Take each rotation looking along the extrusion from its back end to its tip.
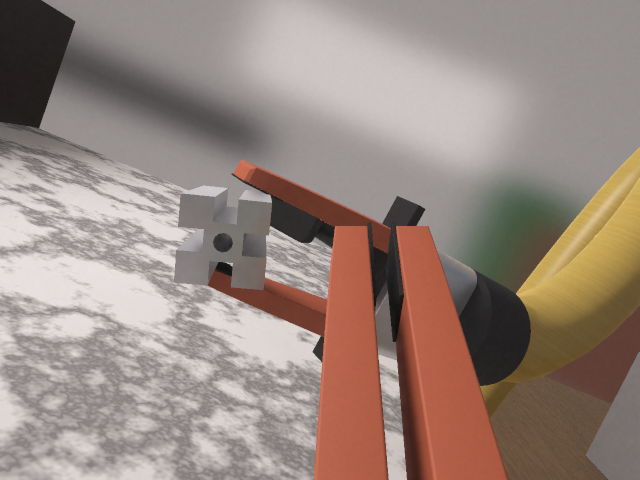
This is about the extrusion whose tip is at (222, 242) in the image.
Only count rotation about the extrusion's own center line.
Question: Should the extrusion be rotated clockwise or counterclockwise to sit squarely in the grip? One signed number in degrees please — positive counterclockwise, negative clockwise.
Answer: 22
